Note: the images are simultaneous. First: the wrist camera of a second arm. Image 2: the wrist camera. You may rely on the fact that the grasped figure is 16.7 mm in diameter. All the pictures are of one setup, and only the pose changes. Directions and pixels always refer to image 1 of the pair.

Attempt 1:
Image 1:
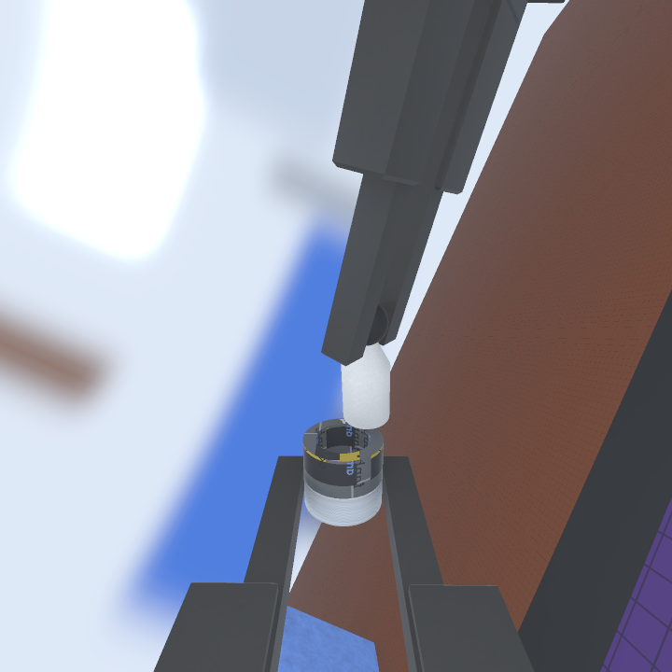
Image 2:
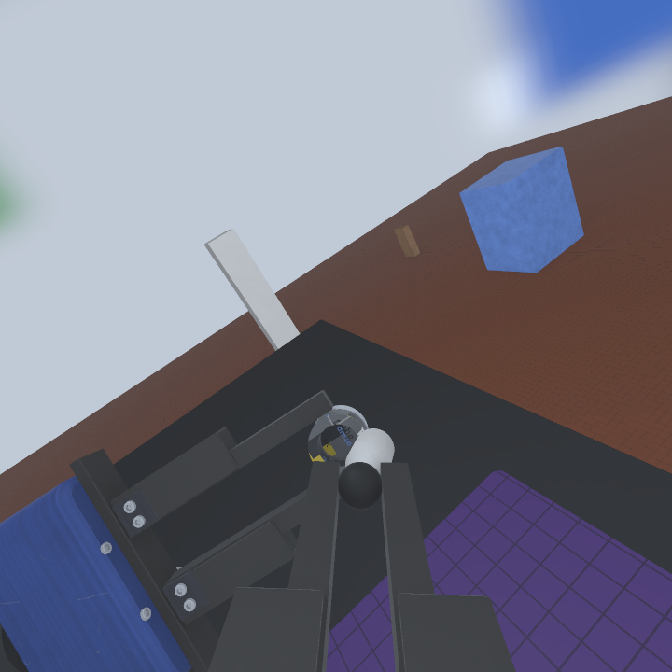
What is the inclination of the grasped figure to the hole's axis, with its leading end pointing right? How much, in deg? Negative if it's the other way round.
+1.7
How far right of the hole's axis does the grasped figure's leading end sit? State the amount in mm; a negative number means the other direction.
+8.0
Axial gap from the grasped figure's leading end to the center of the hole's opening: 1.6 mm

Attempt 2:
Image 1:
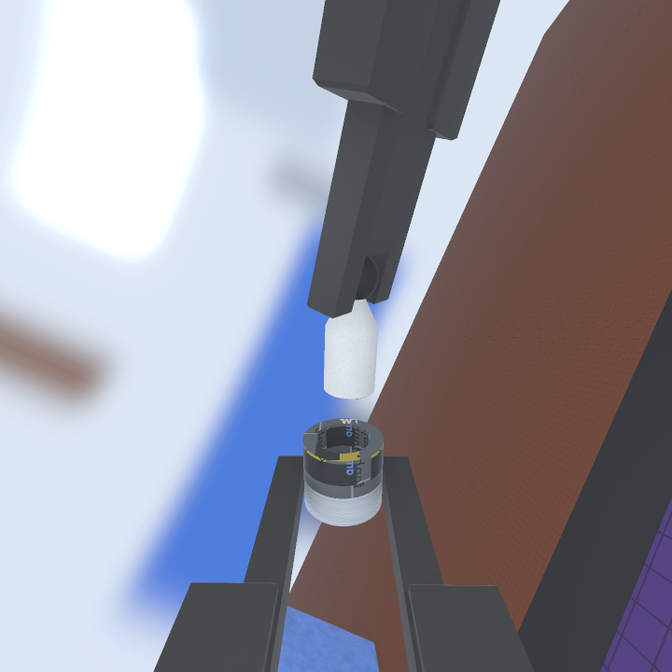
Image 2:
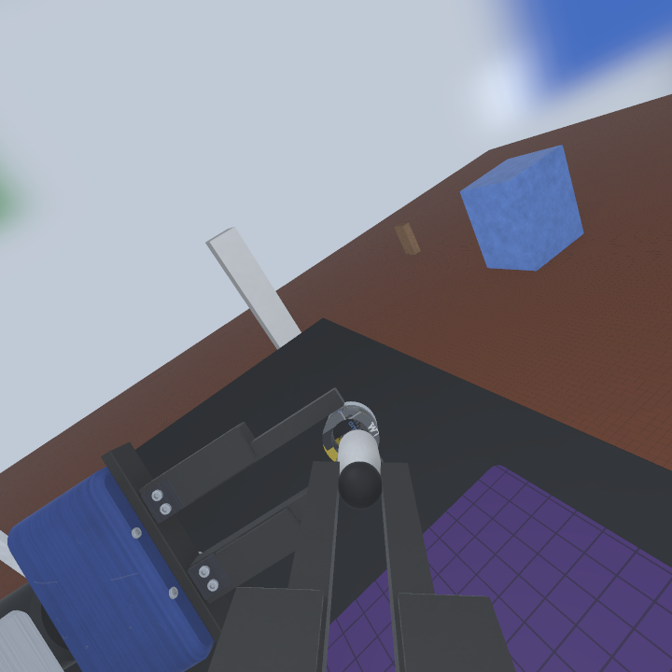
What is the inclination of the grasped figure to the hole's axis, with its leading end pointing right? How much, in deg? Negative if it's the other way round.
-2.2
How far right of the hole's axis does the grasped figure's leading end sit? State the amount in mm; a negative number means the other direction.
+1.9
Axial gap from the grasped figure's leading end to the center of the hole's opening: 16.3 mm
